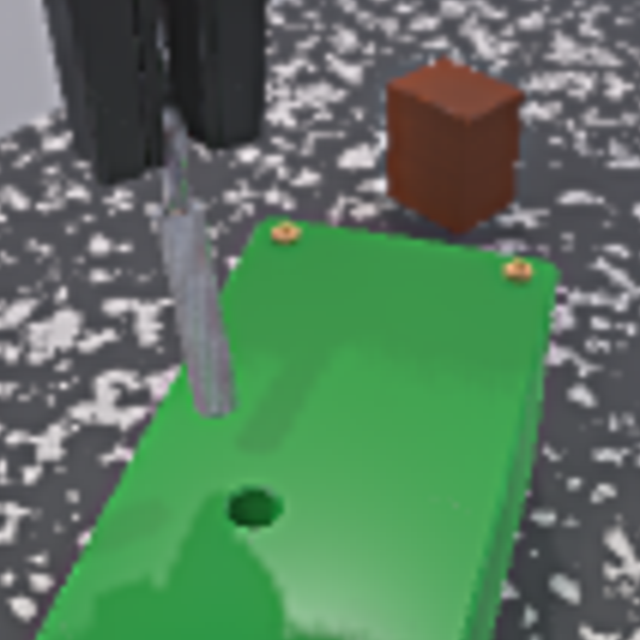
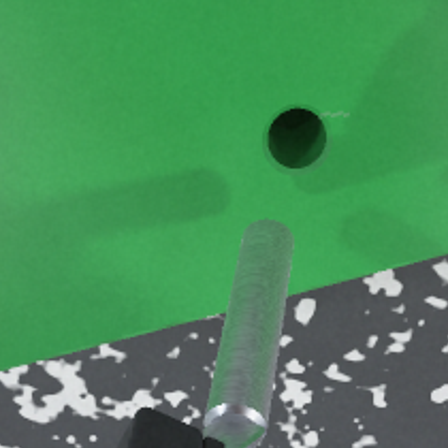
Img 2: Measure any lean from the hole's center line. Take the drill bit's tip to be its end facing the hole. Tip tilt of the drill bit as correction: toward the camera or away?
As correction, the tip should be tilted 12° away from the camera.
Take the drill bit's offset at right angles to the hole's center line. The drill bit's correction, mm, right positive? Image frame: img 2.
4.0 mm
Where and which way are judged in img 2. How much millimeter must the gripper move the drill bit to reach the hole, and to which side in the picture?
4.0 mm to the right
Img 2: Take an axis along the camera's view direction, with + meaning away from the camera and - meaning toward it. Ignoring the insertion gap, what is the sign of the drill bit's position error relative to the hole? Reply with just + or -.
+
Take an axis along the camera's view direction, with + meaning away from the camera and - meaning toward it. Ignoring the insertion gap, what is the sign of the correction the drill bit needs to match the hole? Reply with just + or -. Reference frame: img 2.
-
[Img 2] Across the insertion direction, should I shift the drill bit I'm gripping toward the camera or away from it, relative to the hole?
I should shift it toward the camera.
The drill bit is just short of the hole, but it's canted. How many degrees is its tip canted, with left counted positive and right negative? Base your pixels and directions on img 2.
-10°
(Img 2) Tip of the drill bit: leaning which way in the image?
Right
